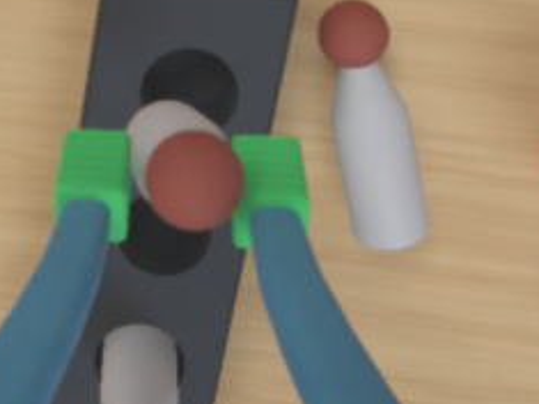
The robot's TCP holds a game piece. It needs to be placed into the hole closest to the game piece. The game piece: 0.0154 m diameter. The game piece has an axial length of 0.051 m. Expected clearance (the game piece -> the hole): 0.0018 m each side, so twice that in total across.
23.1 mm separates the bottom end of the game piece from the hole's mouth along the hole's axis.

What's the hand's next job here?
Swing the game piece's rear end 5° left and 19° to the far side, pivoting on its leading end. Shift the game piece 4 mm right. Then slide it straight in.

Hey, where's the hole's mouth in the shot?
[189, 94]

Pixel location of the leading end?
[168, 144]

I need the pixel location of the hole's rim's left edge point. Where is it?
[140, 95]

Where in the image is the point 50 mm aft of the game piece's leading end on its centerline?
[198, 185]

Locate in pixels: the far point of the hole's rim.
[191, 138]

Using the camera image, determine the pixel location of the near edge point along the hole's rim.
[186, 48]

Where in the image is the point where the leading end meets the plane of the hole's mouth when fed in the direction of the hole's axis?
[166, 93]
